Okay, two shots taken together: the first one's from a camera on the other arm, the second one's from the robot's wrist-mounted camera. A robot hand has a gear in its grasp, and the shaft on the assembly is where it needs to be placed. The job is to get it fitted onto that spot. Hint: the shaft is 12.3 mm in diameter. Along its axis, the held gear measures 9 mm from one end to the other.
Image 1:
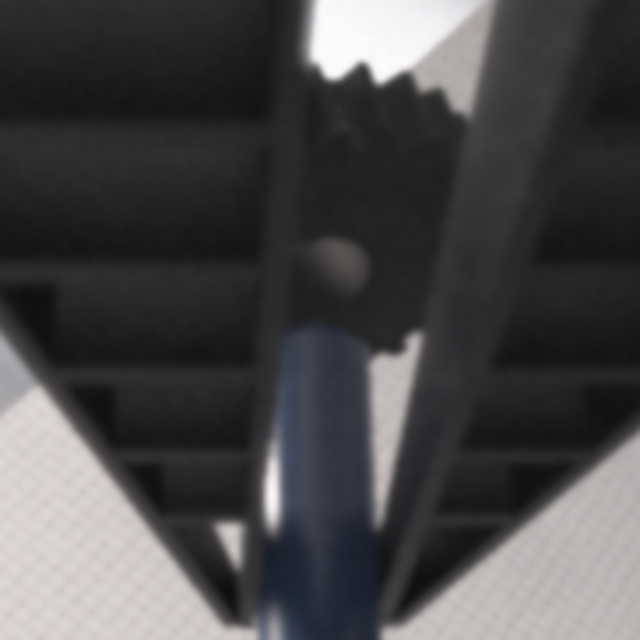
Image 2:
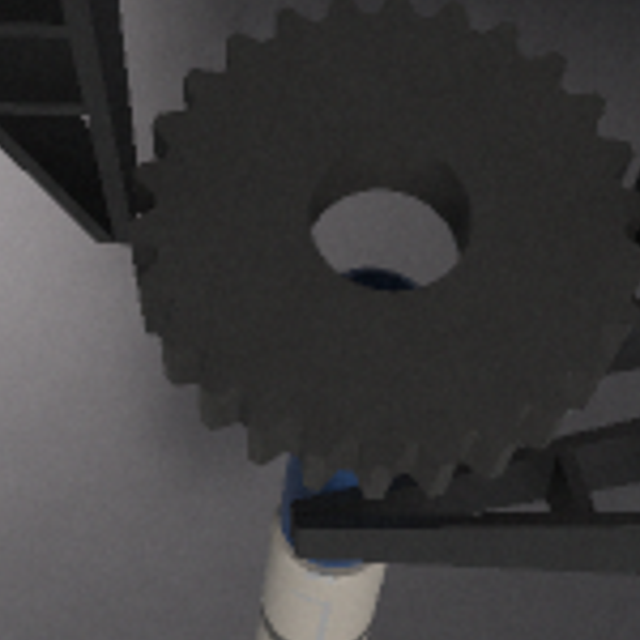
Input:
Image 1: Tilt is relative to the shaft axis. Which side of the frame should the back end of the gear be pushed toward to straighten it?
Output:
Right
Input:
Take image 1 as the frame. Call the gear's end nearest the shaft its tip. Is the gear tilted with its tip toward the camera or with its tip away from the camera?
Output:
It's tilted 4.9° with its tip toward the camera.
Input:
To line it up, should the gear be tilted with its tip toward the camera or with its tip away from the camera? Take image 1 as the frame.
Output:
Tilt it 4.9° with its tip away from the camera.
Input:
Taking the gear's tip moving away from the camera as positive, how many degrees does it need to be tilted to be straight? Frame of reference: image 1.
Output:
4.9°
